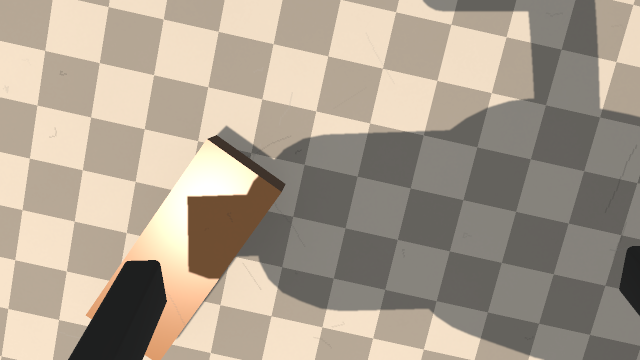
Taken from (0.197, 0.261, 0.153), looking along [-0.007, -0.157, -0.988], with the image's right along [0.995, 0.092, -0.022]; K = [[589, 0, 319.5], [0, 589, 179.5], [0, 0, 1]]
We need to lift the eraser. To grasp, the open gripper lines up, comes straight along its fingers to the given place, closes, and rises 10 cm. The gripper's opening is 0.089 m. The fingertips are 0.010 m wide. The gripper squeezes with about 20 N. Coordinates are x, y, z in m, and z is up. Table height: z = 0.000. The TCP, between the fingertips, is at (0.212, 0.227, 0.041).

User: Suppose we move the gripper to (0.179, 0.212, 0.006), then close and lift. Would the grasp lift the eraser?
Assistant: Yes

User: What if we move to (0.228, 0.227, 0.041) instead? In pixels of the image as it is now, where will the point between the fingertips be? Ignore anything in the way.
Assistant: (475, 281)

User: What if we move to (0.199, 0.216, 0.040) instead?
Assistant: (321, 313)
